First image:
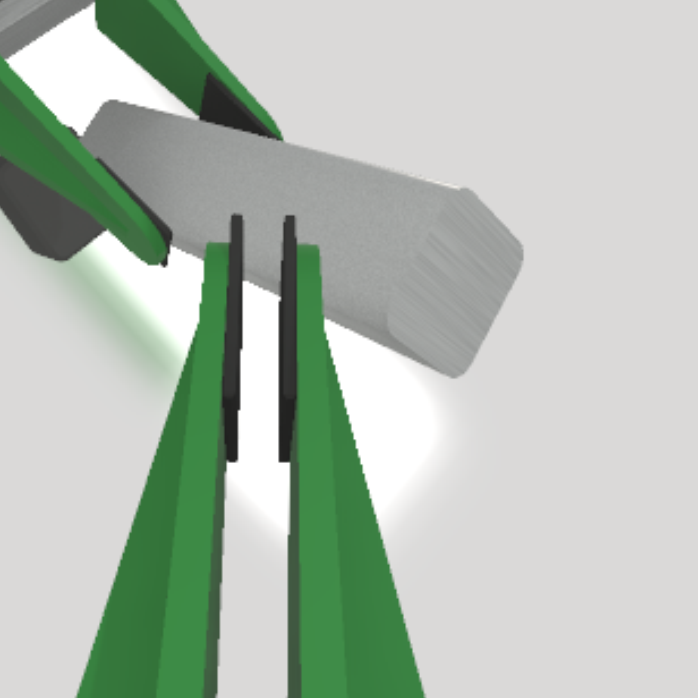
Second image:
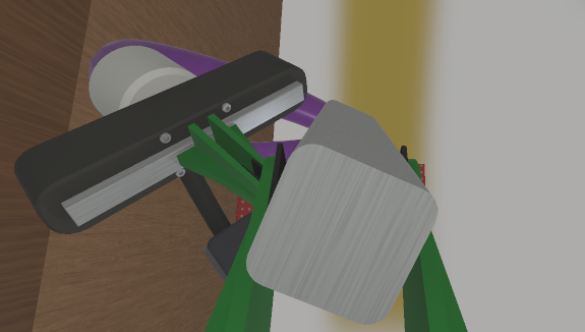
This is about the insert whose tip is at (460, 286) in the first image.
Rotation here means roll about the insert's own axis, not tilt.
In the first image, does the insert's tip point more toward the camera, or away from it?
Toward

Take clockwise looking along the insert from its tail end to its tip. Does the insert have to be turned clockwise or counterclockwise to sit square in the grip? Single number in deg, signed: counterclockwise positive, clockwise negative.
22.4

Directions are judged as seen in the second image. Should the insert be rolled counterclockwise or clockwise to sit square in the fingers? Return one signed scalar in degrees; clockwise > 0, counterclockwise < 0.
-22.4

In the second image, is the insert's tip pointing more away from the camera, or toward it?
Away

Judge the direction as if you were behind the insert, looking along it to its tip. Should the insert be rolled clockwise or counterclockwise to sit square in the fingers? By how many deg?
Counterclockwise, 22.4°

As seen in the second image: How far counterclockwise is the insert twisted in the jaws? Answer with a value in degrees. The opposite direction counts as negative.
-22.4
